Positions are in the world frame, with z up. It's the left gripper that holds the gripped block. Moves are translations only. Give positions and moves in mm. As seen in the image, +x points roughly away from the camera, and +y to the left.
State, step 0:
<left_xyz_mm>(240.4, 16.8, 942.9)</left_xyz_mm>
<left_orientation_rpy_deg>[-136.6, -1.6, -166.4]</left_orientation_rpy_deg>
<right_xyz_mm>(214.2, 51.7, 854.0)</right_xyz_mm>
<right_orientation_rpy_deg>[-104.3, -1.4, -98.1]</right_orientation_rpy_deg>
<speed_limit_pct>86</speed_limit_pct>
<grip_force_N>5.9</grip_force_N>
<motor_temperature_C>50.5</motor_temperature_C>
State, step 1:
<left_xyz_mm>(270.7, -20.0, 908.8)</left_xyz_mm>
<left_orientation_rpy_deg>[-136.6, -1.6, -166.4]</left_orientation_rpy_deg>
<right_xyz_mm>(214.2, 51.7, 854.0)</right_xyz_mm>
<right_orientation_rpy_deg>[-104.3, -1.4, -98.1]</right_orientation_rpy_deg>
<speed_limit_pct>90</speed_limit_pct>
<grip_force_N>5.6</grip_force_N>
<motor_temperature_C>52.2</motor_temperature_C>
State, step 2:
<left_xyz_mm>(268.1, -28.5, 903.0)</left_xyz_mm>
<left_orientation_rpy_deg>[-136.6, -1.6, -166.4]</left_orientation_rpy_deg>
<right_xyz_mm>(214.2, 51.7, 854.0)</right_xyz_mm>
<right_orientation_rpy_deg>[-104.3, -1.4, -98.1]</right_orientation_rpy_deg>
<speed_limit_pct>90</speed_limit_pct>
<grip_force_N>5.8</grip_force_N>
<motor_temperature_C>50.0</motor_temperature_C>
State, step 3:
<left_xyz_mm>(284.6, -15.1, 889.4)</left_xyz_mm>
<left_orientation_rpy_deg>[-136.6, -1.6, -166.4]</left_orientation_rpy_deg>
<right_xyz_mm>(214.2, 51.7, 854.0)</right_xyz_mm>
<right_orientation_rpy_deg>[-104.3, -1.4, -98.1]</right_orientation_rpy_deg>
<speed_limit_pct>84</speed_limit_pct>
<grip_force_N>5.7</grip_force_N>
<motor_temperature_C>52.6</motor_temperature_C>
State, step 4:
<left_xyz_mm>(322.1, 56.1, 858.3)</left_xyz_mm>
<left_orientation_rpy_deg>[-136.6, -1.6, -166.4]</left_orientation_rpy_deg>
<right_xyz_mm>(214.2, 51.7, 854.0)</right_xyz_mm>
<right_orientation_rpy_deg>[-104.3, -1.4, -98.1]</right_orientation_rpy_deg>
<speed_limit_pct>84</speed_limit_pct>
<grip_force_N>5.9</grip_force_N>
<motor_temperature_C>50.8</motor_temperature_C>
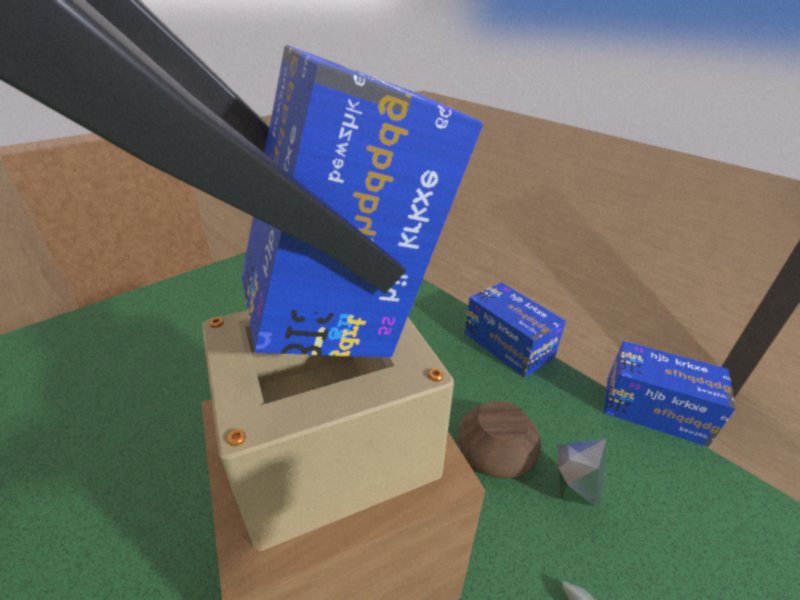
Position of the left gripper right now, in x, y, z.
(322.1, 56.1, 858.3)
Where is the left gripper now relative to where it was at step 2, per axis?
(54.0, 84.6, -44.7)
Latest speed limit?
84%
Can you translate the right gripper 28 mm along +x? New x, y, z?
(242.2, 51.7, 854.0)
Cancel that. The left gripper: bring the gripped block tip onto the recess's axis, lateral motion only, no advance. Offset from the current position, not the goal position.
(8.9, 2.6, 0.0)
